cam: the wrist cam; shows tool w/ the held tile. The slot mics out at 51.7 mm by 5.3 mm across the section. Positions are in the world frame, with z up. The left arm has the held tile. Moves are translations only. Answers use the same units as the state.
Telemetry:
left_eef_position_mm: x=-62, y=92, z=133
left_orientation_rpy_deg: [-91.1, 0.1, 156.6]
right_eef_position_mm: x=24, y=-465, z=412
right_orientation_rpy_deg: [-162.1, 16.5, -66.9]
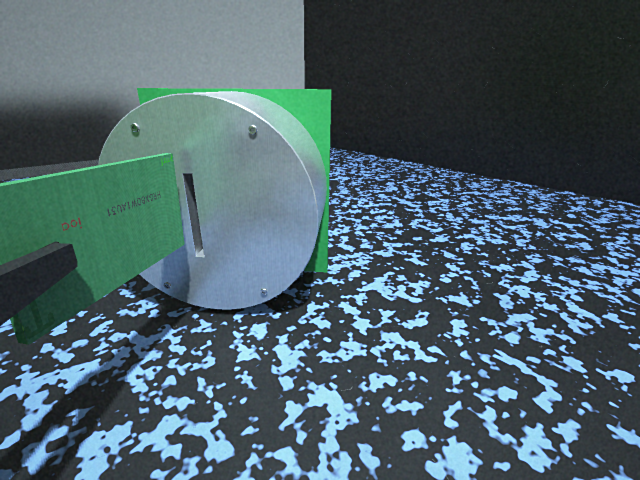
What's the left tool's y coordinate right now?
92 mm
